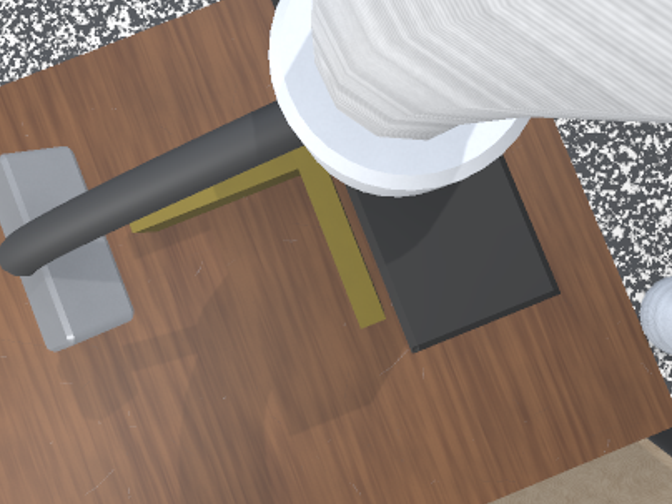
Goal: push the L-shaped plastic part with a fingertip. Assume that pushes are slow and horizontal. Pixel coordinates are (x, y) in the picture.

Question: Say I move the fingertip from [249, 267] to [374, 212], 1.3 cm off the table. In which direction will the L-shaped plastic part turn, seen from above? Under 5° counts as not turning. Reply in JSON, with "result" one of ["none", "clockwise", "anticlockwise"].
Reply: {"result": "anticlockwise"}
